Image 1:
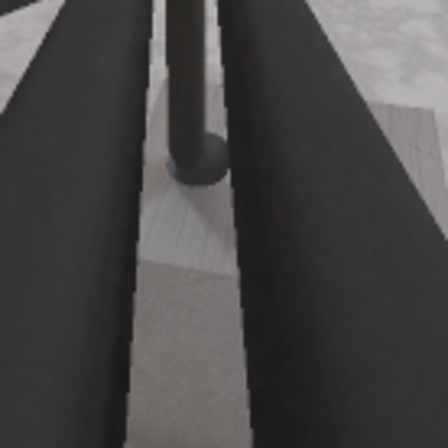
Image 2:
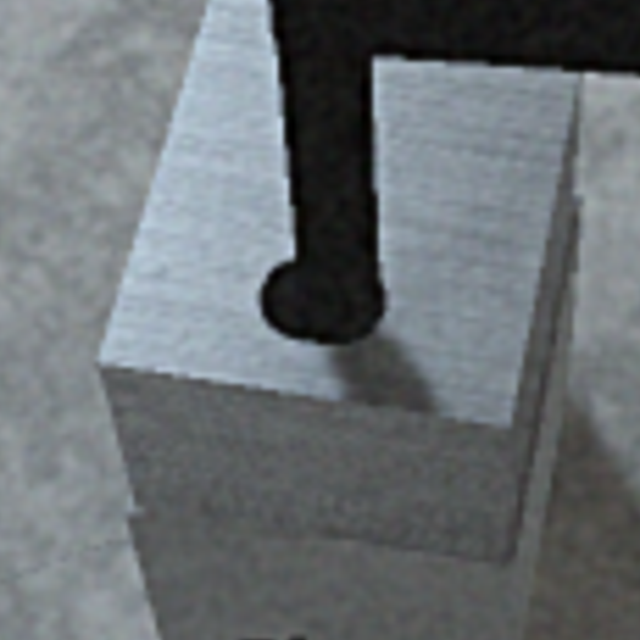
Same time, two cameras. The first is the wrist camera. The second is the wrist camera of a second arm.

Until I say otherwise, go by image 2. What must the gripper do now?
Swing the held handle's upper end 2.2° toward the camera, pivoting on its lower end. Shift the held handle 2.1 mm left and 2.5 mm away from the camera. Then guide it straight in.

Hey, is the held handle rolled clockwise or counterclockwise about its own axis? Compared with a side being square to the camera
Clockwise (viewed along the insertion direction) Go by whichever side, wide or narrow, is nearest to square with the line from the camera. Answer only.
clockwise
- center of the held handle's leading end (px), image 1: [187, 159]
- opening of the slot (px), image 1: [199, 157]
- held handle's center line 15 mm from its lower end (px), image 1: [186, 90]
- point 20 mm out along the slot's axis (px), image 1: [194, 65]
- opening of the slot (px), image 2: [322, 299]
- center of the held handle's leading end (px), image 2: [341, 309]
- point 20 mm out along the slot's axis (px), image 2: [313, 205]
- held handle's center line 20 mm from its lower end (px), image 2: [334, 209]
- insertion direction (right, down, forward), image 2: [-0.04, 0.52, 0.86]
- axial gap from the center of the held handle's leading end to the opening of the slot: 1.4 mm
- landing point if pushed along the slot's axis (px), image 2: [341, 315]
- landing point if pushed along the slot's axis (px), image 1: [187, 165]

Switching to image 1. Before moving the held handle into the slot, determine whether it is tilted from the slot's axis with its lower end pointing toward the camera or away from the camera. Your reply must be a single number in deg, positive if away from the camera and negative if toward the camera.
0.6
